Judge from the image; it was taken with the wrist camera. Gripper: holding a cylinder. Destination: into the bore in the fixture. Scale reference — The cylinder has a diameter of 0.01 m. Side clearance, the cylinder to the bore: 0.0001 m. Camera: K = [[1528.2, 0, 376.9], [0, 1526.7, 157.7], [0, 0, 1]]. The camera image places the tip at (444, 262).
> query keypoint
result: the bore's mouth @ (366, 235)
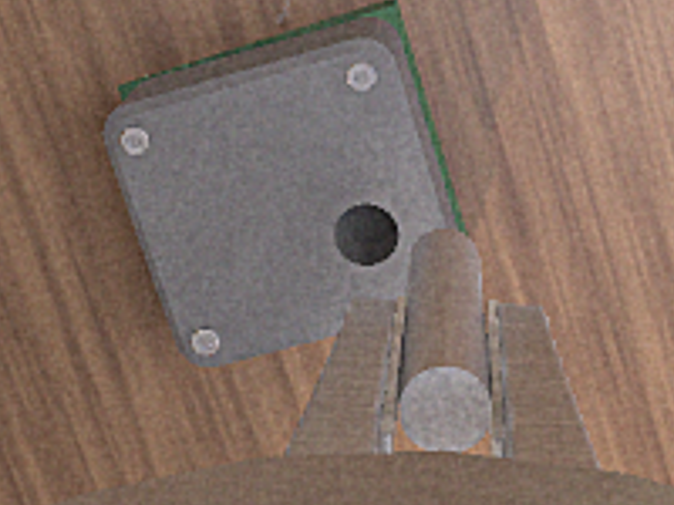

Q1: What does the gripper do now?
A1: Swing the cylinder's rear end 2° to the far side, pivoting on its tip. Move the cylinder 12.0 mm left and 5.8 mm to the far side. Then slide it straight in.
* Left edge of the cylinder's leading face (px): (408, 258)
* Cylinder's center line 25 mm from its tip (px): (444, 321)
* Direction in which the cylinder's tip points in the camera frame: [0.04, -0.23, 0.97]
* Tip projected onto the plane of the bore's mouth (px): (446, 209)
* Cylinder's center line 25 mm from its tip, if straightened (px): (441, 328)
